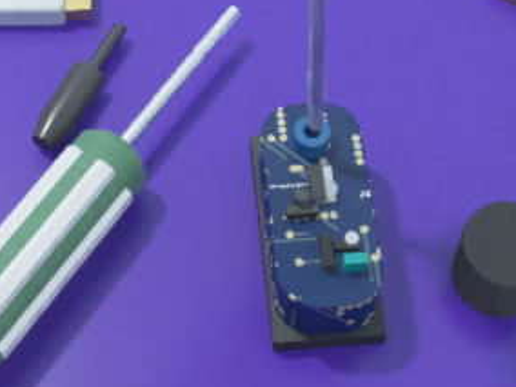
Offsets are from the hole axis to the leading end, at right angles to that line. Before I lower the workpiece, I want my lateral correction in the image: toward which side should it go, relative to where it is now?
The left.

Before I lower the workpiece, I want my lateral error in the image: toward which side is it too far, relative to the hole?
The right.

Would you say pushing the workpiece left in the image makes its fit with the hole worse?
No

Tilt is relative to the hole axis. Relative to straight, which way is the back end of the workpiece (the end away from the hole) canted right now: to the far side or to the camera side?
Far side

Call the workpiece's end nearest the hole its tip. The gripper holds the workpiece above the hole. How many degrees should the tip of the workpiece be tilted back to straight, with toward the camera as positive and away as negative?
-8°

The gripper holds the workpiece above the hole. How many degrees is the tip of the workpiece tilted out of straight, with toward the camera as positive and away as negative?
+8°

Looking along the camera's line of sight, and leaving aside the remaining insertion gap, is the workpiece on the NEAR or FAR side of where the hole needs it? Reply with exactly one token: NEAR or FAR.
NEAR

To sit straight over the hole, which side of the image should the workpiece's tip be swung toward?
Left
